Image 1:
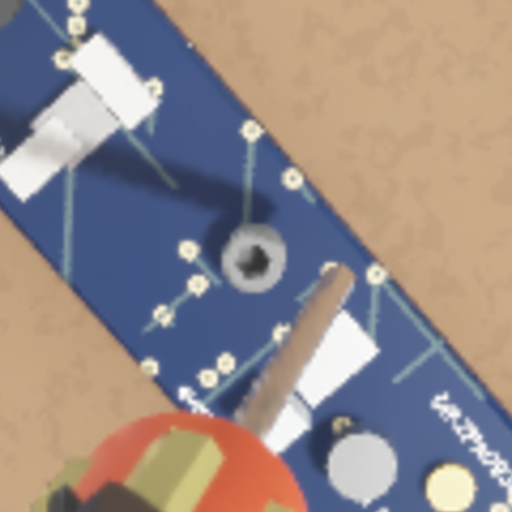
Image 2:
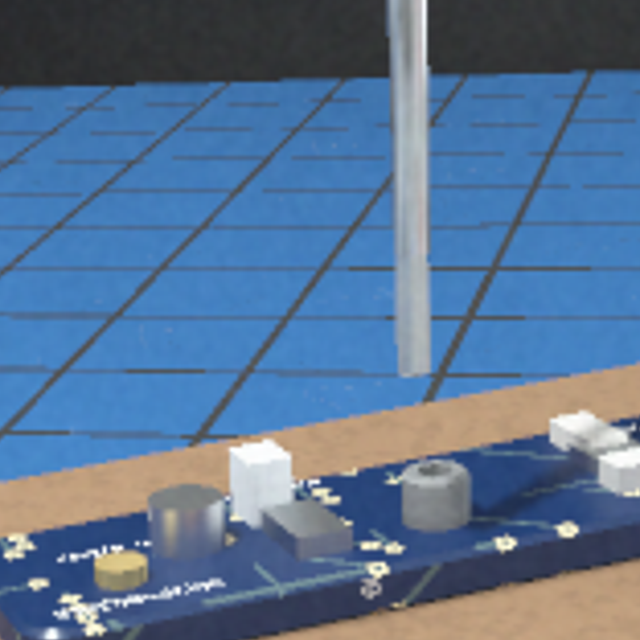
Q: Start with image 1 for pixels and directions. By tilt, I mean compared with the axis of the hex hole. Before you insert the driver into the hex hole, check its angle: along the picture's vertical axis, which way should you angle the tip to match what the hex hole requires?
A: Down
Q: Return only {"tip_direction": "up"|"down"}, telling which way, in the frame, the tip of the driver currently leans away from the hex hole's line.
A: {"tip_direction": "up"}
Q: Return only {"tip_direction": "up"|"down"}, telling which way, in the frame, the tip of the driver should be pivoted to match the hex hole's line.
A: {"tip_direction": "down"}
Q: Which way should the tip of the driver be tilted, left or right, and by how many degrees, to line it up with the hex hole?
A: Left, 6 degrees
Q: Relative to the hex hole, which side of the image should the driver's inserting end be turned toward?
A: Left
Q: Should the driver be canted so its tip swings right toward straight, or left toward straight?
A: Left
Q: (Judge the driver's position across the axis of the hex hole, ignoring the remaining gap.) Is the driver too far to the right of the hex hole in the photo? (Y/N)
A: Y
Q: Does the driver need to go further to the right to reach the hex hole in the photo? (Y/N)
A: N
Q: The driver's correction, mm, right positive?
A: -8.3 mm
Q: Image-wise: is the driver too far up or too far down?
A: Too far up
